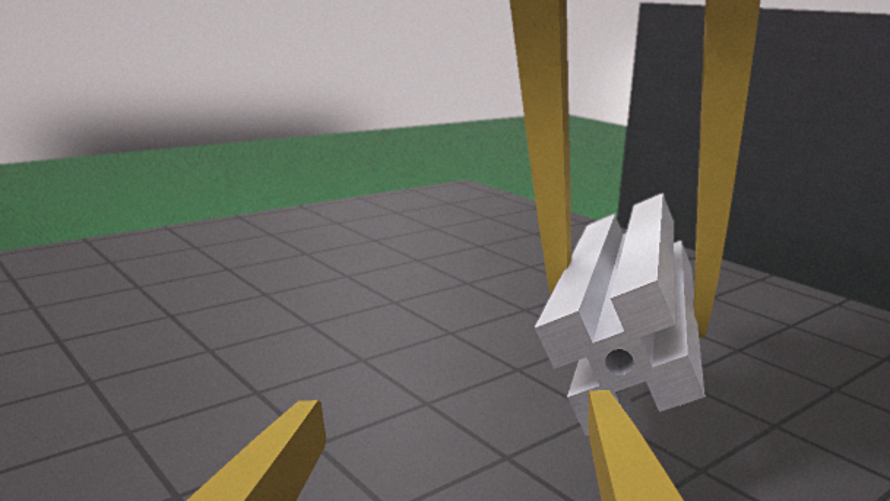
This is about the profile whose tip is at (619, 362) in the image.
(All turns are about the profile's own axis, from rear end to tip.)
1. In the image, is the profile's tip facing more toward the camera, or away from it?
toward
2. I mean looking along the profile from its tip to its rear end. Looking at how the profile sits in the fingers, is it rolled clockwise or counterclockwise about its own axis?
counterclockwise
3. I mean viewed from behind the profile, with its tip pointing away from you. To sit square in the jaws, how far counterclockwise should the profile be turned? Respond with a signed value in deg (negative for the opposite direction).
22
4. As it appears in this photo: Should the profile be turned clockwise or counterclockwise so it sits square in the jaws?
clockwise
